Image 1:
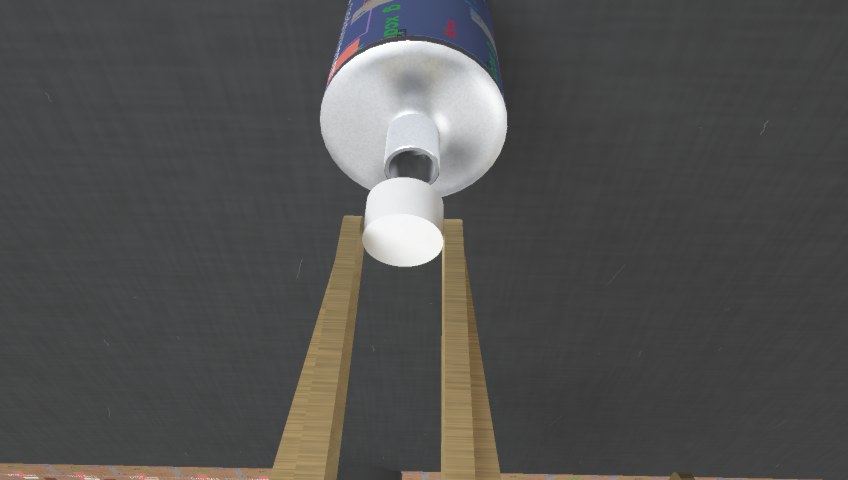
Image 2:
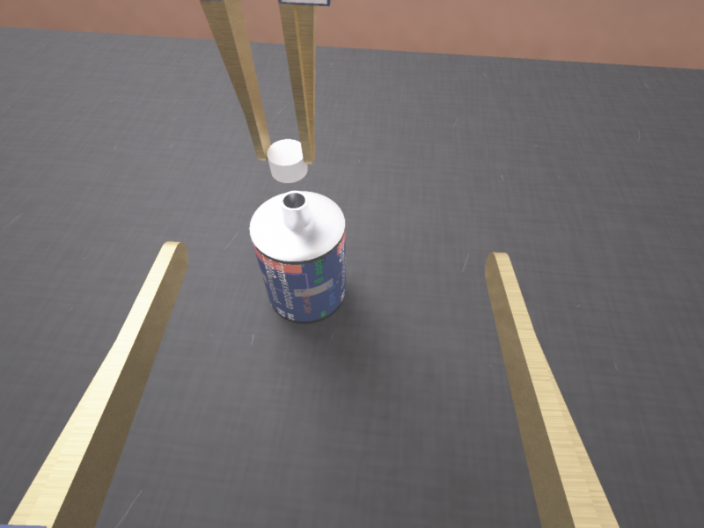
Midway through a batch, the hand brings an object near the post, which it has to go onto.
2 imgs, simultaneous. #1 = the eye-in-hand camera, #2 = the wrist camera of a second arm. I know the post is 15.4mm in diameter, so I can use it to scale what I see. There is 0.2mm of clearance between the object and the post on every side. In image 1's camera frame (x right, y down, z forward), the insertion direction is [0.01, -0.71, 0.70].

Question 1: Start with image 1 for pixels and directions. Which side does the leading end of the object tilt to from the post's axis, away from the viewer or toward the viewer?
toward
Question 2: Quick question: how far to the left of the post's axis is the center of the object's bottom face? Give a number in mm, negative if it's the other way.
1
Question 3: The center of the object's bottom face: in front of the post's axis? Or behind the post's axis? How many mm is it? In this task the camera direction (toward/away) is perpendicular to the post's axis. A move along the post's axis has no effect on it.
in front, 3 mm
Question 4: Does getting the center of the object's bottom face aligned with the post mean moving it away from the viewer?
yes
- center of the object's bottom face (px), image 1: (405, 204)
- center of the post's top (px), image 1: (411, 169)
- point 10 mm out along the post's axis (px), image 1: (410, 193)
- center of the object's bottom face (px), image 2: (289, 170)
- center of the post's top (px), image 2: (294, 200)
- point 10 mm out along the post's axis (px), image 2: (292, 186)
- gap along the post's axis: 18 mm
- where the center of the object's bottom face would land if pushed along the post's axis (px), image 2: (293, 196)
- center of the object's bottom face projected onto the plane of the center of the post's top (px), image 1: (407, 159)
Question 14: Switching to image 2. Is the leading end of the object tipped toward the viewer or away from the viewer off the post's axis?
away
